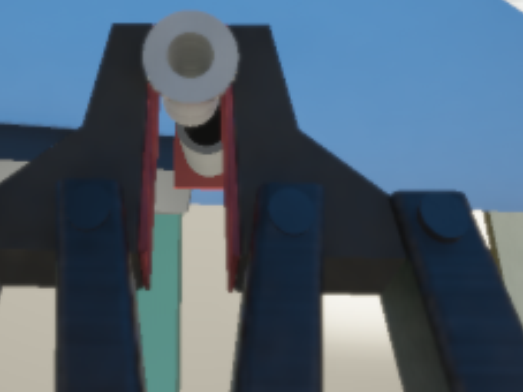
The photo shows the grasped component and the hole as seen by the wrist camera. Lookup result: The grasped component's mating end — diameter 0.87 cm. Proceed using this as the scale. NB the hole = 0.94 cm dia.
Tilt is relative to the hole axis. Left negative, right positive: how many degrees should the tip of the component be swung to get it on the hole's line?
2°
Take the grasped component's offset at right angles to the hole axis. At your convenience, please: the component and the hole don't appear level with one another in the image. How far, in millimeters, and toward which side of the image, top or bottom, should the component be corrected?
Toward the top, 2 mm
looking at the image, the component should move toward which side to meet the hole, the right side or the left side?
the right side
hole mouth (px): (206, 121)
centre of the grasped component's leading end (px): (190, 97)
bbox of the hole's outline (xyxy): [183, 98, 229, 145]
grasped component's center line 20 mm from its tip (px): (190, 60)
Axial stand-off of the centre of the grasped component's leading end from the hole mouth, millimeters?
Can't tell exactly from nearly end-on: about 22 to 36 mm. A look from the side would settle it.
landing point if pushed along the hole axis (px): (196, 132)
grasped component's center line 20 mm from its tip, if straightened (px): (183, 60)
